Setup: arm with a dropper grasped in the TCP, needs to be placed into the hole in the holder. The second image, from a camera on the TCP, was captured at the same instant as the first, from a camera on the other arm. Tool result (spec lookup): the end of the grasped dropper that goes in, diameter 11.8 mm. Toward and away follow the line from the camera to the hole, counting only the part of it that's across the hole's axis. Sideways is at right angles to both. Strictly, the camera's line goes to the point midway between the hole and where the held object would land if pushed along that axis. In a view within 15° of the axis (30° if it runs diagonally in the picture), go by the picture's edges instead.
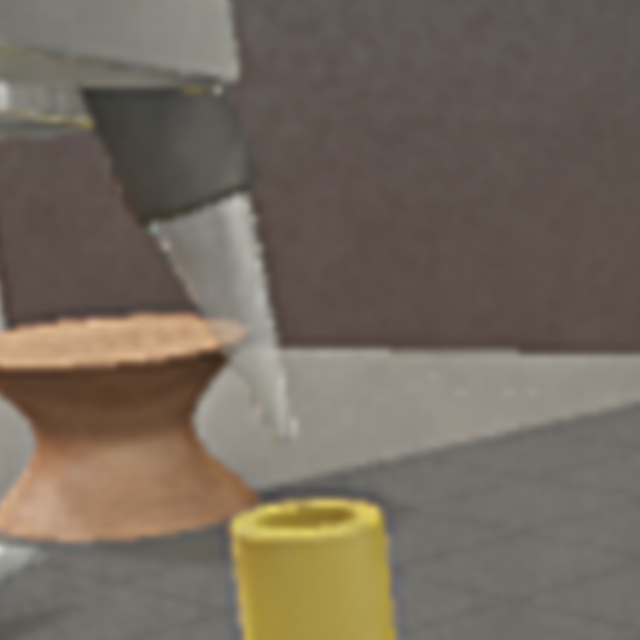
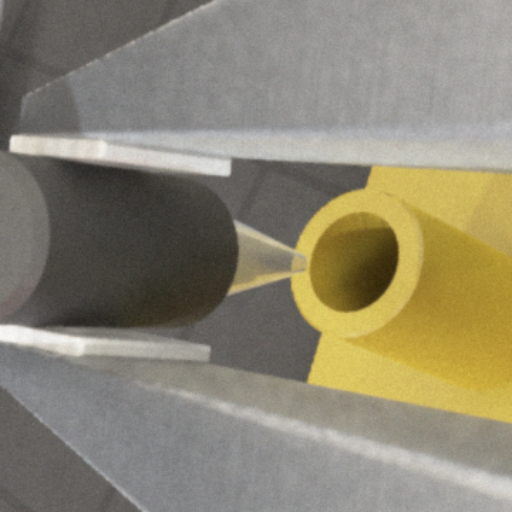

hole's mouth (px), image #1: [306, 517]
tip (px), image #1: [285, 438]
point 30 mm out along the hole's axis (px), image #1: [277, 256]
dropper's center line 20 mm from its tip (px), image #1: [222, 271]
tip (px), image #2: [298, 263]
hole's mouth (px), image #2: [353, 261]
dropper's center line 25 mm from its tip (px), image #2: [189, 254]
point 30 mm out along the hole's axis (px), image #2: [203, 192]
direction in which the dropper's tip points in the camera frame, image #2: [0.60, 0.02, 0.80]
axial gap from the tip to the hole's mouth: 9 mm
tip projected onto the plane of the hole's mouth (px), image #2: [341, 282]
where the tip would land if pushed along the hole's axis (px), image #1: [294, 514]

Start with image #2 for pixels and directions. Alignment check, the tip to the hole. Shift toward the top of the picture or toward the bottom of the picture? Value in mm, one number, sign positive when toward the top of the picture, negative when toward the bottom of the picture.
3

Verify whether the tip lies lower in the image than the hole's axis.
yes

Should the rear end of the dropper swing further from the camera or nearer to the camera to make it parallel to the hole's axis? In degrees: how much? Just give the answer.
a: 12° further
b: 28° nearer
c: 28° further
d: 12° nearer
a

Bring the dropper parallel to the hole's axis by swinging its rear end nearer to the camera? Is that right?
no

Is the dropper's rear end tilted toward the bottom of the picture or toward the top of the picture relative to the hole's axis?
down

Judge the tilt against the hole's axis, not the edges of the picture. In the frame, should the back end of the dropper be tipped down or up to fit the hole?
up

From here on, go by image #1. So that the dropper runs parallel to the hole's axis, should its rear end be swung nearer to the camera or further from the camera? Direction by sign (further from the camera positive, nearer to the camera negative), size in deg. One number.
0
